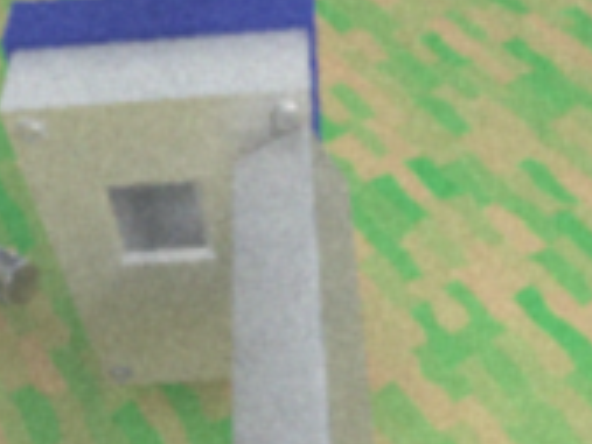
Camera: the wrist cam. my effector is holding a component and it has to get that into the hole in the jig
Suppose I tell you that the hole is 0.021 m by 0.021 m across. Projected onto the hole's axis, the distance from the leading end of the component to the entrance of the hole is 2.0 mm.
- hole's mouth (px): (157, 224)
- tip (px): (291, 175)
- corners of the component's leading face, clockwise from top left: (230, 164), (307, 123), (351, 185), (278, 221)
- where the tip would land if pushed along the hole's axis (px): (291, 169)
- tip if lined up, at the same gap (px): (157, 230)
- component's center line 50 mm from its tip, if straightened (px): (296, 344)
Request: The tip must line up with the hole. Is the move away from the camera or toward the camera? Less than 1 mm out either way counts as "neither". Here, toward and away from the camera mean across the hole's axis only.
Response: away
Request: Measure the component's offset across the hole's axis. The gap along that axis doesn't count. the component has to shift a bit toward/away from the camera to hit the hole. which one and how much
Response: away, 19 mm
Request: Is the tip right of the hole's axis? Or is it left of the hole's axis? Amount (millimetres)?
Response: right, 31 mm
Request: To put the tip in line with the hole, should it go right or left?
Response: left
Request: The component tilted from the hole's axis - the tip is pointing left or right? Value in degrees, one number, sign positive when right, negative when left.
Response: -1
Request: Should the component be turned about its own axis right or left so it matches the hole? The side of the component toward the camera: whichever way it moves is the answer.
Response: right
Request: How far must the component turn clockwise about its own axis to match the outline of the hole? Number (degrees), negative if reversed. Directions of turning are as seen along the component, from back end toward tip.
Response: 28
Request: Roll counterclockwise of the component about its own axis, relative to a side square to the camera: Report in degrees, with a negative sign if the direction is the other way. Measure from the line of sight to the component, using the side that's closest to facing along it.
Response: 29
